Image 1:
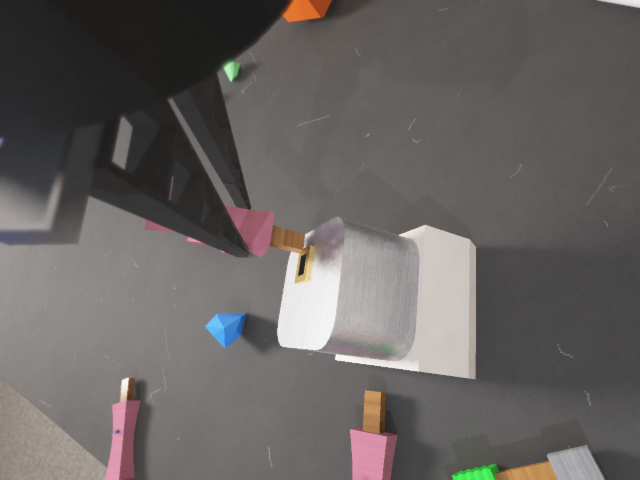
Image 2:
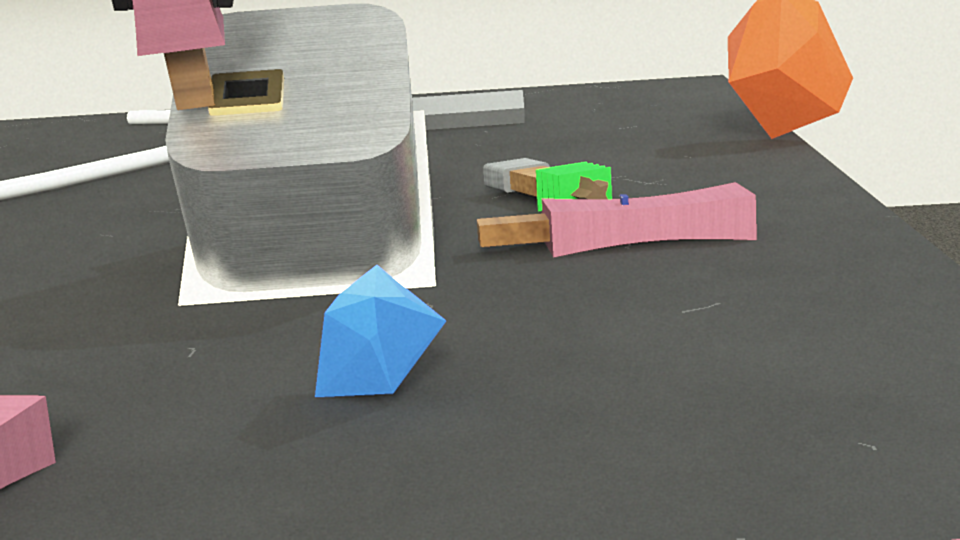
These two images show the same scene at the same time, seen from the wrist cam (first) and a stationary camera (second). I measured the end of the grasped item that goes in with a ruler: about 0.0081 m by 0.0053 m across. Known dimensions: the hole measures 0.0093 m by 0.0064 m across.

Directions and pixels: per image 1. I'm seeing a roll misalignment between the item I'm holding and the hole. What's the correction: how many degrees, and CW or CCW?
6° CW
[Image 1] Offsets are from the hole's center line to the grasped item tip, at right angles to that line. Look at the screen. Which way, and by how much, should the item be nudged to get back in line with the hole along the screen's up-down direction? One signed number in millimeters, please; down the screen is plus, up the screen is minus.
+9.3 mm
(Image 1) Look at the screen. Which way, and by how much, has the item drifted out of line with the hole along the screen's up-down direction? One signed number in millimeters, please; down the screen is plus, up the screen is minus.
-9.3 mm
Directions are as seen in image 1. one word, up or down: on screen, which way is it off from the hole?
up
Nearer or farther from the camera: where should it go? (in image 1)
nearer
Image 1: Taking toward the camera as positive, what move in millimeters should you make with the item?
6.6 mm
